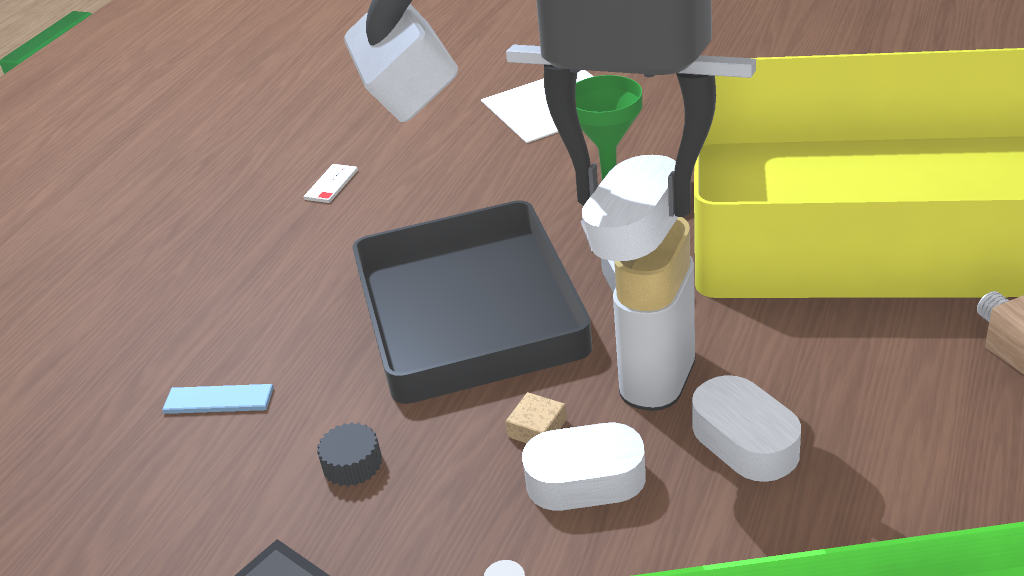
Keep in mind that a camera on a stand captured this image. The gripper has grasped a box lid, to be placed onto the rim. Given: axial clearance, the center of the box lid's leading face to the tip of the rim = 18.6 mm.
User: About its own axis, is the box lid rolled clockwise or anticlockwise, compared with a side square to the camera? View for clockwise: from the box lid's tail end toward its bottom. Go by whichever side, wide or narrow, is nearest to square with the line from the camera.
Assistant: Clockwise

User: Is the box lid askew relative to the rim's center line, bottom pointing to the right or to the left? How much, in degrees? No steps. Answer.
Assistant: 9 degrees right

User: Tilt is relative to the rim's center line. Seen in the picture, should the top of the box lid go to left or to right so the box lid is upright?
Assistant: right

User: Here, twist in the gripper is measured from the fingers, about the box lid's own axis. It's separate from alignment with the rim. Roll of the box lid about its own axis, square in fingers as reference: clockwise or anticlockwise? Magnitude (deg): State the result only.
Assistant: 7 degrees clockwise

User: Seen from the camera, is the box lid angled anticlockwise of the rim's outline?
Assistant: No

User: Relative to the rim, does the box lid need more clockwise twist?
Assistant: No.

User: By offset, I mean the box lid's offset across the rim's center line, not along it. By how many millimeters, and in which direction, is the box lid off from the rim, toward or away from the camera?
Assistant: 9.2 mm toward the camera

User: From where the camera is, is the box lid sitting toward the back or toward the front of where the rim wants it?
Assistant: front

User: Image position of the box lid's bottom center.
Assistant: (638, 223)

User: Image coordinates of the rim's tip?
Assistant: (652, 242)

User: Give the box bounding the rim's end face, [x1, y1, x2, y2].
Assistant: [614, 212, 689, 275]

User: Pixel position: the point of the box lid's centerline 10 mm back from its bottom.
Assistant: (634, 206)

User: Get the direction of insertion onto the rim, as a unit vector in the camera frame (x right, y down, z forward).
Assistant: [0.11, 0.79, 0.61]

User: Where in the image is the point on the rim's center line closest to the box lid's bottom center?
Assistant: (651, 212)

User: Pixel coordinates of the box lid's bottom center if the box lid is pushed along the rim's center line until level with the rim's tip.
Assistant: (640, 254)

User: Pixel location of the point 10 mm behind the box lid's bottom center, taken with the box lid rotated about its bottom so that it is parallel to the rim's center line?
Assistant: (638, 206)
